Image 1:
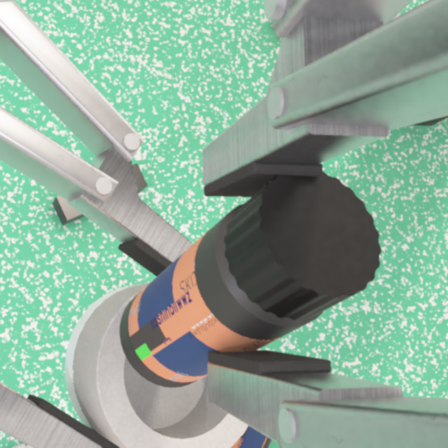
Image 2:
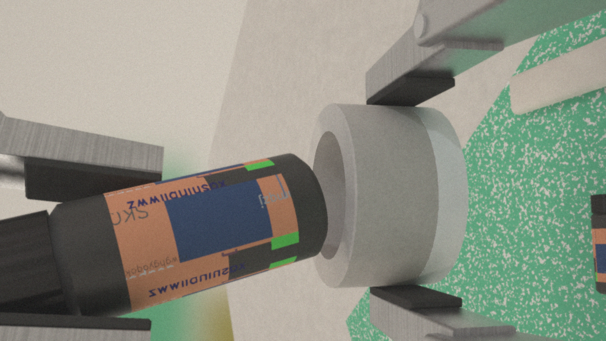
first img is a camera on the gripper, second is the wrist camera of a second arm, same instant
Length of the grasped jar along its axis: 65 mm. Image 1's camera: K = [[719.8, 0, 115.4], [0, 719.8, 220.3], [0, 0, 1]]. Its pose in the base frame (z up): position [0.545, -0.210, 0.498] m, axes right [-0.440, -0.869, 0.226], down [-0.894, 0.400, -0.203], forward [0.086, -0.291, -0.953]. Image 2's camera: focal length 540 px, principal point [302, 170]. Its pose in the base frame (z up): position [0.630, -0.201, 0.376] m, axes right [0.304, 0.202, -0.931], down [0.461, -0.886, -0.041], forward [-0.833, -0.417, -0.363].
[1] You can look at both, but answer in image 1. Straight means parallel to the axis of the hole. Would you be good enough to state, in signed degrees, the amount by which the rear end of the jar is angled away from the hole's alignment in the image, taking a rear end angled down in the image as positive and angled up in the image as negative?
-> -16°
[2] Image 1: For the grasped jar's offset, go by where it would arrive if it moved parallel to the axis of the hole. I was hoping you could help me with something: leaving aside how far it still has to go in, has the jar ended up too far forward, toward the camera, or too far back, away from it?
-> forward
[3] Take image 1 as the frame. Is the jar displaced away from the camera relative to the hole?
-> No
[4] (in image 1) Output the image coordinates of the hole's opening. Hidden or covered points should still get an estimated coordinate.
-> [184, 371]
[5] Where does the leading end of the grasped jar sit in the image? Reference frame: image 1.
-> [164, 338]
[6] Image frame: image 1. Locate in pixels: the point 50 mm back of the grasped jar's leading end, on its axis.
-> [272, 263]
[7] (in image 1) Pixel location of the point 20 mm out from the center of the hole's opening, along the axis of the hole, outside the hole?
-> [222, 376]
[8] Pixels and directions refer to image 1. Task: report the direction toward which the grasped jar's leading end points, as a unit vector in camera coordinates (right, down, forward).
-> [-0.34, 0.41, 0.85]
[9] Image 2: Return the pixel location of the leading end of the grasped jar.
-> [307, 202]
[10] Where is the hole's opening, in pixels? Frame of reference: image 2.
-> [326, 195]
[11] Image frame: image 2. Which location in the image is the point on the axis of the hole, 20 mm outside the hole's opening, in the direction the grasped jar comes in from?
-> [248, 194]
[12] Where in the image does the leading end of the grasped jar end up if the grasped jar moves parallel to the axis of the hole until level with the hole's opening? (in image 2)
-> [340, 202]
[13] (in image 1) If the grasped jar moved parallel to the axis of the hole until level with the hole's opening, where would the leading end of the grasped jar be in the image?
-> [150, 338]
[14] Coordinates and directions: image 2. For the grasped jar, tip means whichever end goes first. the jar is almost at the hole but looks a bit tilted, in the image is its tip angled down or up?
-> its tip is angled up.
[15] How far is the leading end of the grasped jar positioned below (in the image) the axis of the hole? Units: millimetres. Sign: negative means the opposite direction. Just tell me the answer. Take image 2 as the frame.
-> 1.9
